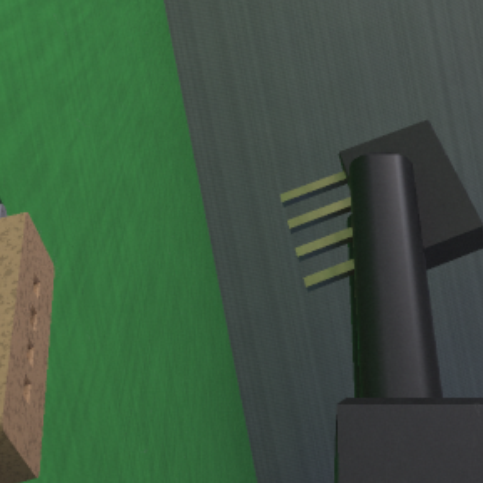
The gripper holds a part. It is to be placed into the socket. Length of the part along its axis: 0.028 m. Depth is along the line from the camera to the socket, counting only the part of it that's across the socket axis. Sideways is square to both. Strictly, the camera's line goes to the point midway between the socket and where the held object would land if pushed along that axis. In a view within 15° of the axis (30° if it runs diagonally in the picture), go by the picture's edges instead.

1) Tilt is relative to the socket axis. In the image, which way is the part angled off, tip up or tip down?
Tip down

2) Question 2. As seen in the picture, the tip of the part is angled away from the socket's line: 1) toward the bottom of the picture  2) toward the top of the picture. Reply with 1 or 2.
1

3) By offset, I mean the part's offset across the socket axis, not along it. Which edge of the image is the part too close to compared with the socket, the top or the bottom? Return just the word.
top

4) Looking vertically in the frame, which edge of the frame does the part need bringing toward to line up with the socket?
The bottom edge

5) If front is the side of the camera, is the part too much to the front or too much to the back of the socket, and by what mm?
Too much to the back, 2.5 mm.

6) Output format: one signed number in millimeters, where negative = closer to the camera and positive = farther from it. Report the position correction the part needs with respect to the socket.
-2.5
